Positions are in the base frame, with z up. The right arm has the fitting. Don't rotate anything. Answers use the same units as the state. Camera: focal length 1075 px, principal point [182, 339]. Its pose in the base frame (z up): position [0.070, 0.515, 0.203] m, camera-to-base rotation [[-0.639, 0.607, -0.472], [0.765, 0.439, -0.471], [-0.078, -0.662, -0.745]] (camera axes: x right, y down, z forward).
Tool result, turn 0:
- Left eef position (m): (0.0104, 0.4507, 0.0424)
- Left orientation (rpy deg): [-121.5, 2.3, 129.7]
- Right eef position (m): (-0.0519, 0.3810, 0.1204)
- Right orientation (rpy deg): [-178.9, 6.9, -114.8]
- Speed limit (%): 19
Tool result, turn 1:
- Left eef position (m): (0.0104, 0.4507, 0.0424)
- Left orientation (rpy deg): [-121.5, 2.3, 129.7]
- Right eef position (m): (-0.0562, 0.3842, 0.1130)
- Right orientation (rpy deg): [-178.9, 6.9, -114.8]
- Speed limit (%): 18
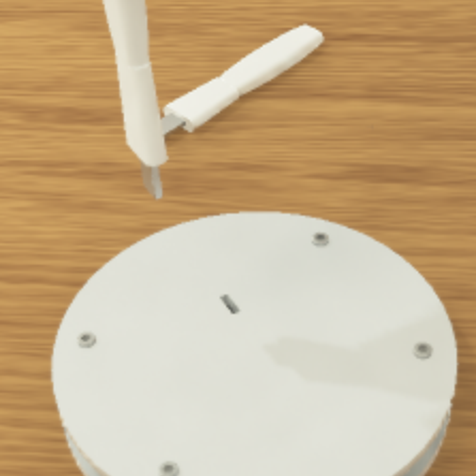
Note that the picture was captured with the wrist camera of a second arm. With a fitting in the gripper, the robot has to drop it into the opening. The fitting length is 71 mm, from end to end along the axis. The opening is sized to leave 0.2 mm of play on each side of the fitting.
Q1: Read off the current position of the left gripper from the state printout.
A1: (0.0104, 0.4507, 0.0424)
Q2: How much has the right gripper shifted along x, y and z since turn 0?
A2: (-0.0043, 0.0032, -0.0074)
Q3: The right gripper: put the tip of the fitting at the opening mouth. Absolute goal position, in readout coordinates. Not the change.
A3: (-0.0697, 0.3917, 0.0714)
